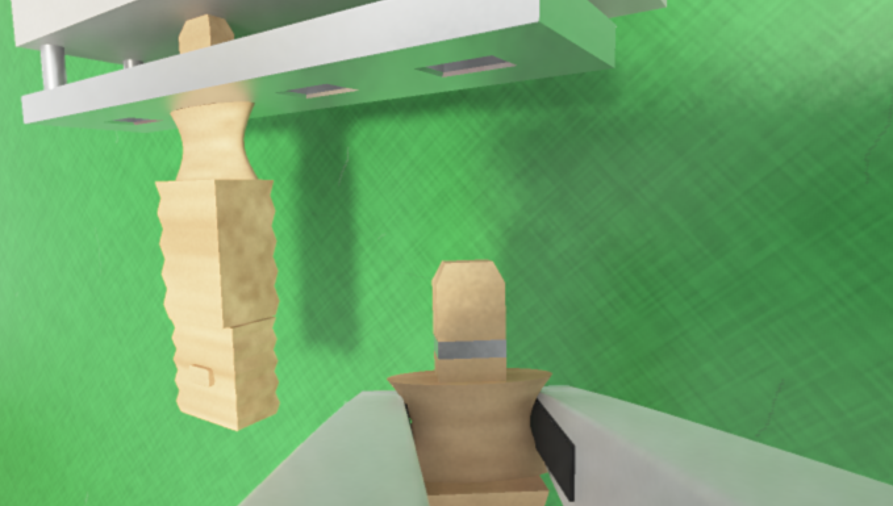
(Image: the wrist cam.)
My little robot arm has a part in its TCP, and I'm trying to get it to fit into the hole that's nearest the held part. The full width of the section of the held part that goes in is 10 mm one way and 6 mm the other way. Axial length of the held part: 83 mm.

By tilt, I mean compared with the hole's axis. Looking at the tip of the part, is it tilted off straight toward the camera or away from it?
Away
